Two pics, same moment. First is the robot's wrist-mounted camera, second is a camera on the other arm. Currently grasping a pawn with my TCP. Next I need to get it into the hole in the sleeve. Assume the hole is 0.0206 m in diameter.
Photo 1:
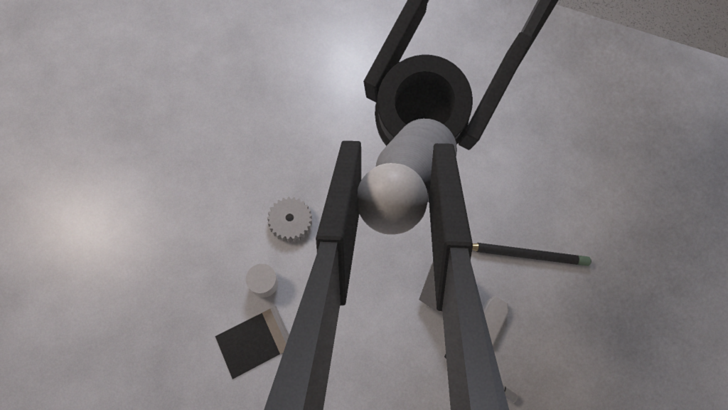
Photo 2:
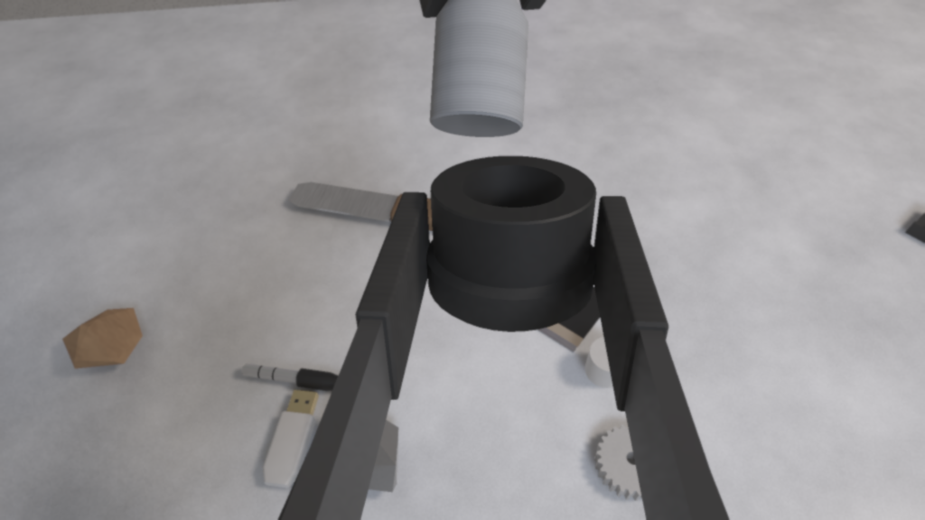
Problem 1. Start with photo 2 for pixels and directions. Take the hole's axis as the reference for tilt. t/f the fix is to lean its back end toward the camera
true
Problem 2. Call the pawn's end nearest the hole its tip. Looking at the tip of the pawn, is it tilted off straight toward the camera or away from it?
Toward
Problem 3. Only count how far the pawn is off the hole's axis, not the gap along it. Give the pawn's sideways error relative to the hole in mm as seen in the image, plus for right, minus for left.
-8 mm
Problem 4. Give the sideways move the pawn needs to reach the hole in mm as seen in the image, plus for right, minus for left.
+8 mm
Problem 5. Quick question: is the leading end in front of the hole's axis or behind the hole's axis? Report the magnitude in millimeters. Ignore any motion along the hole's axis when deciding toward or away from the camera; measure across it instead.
behind, 16 mm
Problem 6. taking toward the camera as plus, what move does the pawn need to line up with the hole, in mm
+16 mm
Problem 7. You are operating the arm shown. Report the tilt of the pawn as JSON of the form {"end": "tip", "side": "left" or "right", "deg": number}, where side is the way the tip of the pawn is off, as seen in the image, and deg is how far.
{"end": "tip", "side": "left", "deg": 3}
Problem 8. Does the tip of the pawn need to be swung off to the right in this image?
Yes.
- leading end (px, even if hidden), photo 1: x=426, y=148
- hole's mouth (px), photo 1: x=424, y=100
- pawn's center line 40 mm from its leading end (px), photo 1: x=391, y=199
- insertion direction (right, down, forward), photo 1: [0.07, 0.04, 1.00]
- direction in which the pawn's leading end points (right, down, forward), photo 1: [0.34, -0.43, 0.84]
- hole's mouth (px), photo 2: x=512, y=184
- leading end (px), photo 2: x=476, y=126
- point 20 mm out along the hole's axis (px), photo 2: x=515, y=81
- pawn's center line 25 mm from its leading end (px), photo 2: x=482, y=11
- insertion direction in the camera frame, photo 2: [0.02, 0.85, 0.52]
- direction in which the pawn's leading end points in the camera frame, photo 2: [-0.06, 1.00, -0.02]
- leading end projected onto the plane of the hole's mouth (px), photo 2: x=476, y=155
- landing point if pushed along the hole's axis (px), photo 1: x=424, y=151
